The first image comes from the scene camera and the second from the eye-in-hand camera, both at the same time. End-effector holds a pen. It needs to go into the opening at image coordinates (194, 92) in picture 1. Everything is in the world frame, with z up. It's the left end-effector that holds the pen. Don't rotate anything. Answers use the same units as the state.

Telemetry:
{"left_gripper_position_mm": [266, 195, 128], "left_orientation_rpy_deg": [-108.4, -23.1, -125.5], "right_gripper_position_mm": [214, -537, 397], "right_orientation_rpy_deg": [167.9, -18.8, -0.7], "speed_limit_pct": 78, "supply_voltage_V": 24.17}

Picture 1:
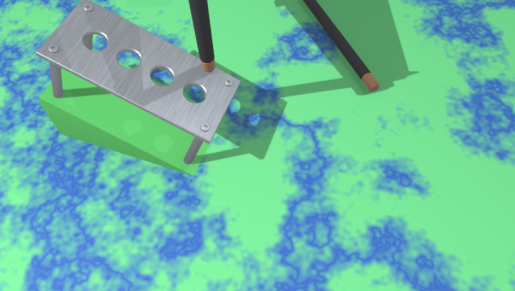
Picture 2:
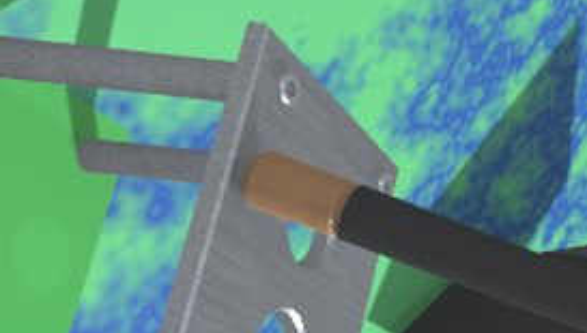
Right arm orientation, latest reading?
[167.9, -18.8, -0.7]
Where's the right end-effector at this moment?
[214, -537, 397]
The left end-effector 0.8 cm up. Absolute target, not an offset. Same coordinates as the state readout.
[266, 195, 136]
